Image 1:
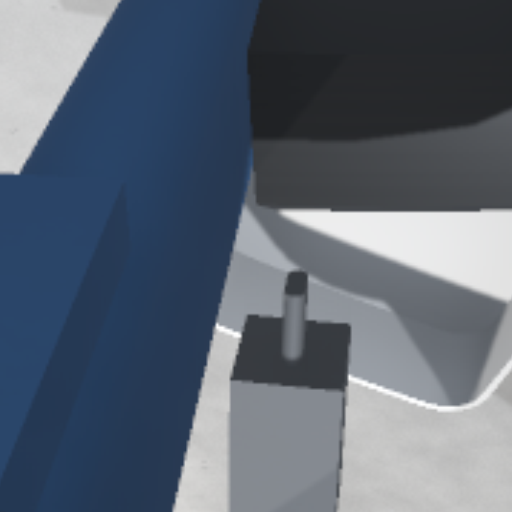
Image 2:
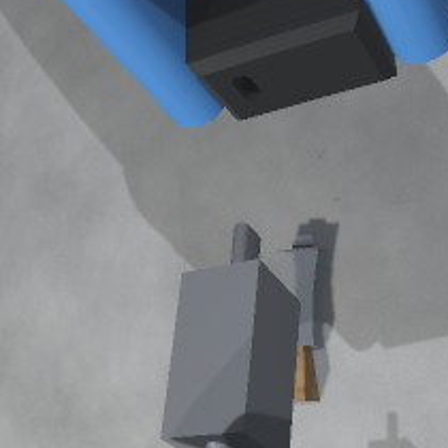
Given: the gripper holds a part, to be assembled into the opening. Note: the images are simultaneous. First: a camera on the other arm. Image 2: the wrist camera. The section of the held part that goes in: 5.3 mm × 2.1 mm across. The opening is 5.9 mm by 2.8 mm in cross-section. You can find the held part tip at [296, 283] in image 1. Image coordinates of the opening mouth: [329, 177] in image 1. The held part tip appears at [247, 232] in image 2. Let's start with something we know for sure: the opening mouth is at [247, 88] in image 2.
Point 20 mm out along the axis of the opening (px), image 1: [335, 347]
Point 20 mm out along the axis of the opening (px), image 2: [252, 215]

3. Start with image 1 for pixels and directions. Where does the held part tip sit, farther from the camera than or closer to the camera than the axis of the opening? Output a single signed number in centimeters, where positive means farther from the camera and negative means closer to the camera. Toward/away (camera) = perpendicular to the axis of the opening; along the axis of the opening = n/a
0.79

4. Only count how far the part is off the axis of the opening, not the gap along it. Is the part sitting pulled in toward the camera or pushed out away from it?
Pushed out away from the camera, 7.9 mm.

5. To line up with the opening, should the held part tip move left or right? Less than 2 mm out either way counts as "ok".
Right

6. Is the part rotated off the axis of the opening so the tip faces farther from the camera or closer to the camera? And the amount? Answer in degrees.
Farther, 5 deg

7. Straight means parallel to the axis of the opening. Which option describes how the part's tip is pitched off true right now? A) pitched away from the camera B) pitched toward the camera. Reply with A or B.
A
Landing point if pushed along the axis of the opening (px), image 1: [288, 133]
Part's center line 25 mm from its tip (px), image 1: [288, 468]
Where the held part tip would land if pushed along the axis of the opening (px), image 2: [244, 123]

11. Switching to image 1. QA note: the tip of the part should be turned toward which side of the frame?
Left
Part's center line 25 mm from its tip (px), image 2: [230, 404]

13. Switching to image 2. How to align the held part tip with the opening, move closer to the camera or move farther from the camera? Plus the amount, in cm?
Closer, 0.86 cm

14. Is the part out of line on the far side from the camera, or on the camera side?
On the far side from the camera, 8.6 mm.
